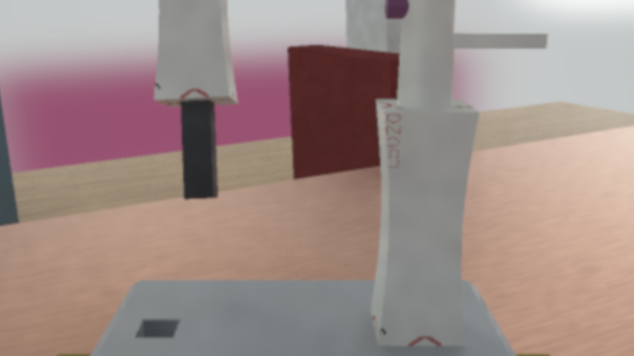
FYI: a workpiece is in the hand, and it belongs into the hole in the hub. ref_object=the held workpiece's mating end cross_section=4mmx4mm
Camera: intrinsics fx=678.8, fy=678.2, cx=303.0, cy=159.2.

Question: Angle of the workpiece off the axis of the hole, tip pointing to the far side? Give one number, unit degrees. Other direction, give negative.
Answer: -16
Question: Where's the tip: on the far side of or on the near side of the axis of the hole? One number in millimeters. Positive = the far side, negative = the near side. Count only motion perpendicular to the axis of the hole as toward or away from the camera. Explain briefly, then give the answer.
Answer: Tip at (201,198), hole at (157,327)
Gap along the axis ≈ 11.9 mm
Pushed straight in, it lands at (204,280)
Its miss has a component of 43.4 px to the far side
Scale that way ≈ 3.34 px/mm
Offset = 43.4 / 3.34 = 13.0 mm
Answer: 13.0
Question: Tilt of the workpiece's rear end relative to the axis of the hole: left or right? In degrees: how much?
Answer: right, 1°
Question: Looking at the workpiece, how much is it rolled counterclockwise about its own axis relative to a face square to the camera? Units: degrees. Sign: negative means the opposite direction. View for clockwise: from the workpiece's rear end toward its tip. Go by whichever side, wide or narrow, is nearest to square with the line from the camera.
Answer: -10
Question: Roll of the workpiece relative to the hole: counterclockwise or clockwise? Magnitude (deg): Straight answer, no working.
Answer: clockwise, 1°
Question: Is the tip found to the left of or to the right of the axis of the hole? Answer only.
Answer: right
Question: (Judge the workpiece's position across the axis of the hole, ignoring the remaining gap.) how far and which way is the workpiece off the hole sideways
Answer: 6.2 mm right
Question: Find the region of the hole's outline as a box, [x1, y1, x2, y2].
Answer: [134, 319, 179, 337]
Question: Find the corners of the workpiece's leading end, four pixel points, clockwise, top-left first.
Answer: (183,199), (189,198), (218,197), (213,198)
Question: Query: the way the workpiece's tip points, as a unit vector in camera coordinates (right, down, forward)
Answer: [0.04, 1.00, -0.03]
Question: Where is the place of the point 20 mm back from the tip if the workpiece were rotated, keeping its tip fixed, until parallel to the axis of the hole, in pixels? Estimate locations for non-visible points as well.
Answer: (195,49)
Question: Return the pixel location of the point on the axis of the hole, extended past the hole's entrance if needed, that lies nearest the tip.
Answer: (152,233)
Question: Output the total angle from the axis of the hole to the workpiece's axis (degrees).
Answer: 16°
